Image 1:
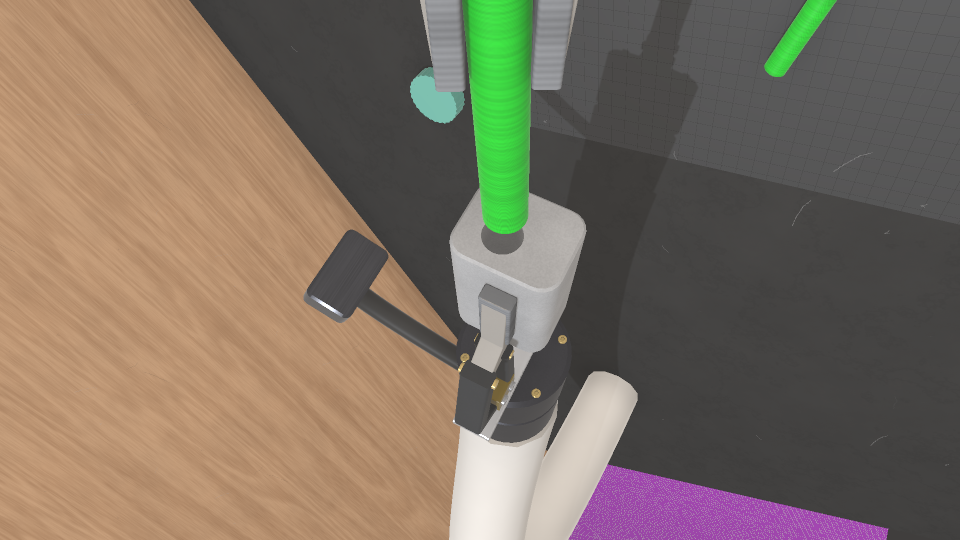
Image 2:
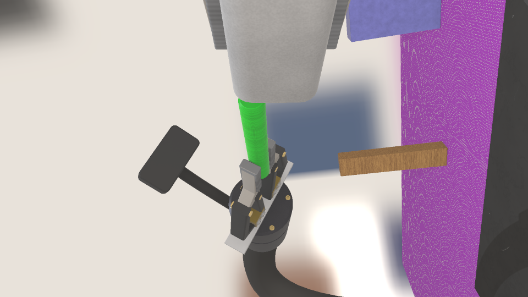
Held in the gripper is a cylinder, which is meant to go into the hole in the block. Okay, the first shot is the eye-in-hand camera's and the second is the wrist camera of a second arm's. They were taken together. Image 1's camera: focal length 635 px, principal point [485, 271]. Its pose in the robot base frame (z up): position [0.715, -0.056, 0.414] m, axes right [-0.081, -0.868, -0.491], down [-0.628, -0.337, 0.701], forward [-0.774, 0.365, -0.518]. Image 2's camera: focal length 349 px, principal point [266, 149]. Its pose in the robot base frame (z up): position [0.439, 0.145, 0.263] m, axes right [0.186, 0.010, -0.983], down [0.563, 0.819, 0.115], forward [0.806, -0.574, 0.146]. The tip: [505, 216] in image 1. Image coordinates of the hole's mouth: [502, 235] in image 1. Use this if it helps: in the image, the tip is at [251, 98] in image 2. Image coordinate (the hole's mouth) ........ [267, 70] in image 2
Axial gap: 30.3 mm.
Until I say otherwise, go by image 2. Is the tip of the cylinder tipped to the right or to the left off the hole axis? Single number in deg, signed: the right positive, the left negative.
-1
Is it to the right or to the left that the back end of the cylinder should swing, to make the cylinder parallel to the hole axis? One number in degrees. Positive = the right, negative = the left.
-1
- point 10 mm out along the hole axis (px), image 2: [267, 83]
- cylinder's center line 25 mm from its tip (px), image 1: [503, 167]
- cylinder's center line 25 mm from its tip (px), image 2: [254, 124]
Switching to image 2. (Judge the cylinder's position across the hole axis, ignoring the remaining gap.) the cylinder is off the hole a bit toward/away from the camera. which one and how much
away, 5 mm
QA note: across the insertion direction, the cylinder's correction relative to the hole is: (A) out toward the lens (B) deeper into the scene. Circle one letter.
A
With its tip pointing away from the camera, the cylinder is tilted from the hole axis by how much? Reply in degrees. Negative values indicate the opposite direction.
3
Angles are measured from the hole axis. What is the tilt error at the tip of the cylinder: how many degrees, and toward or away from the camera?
3° away from the camera
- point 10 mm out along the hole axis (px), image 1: [502, 221]
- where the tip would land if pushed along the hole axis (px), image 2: [248, 61]
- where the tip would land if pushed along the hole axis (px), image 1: [504, 258]
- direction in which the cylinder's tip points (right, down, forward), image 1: [0.05, 0.47, 0.88]
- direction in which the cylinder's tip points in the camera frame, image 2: [-0.03, -0.47, -0.88]
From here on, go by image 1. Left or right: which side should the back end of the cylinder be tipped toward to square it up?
Right
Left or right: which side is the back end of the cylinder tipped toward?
Left
